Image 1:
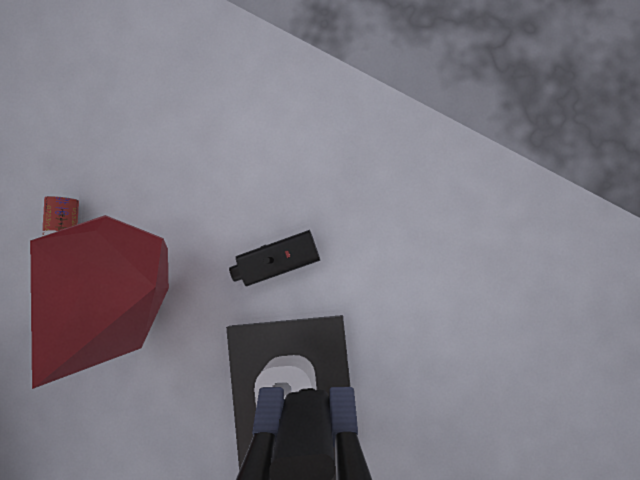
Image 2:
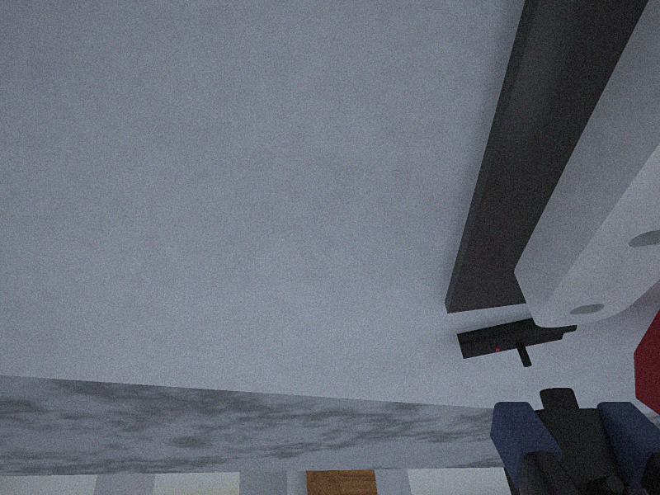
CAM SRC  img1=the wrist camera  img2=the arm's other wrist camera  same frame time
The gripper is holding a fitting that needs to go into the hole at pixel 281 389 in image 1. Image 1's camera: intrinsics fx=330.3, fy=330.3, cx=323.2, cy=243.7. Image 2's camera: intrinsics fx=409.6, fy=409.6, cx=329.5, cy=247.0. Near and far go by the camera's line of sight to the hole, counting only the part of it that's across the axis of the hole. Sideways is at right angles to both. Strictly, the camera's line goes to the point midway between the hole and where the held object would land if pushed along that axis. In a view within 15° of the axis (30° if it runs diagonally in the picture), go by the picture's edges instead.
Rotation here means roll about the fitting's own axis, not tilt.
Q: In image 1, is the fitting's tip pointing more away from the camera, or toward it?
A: Away
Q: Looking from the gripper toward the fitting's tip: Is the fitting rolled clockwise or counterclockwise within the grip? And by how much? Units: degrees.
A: Counterclockwise, 4.6°
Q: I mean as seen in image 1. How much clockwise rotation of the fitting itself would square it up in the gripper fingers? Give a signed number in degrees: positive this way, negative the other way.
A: 4.6
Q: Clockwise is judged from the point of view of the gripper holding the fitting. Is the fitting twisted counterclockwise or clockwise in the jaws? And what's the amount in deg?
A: Counterclockwise, 4.6°
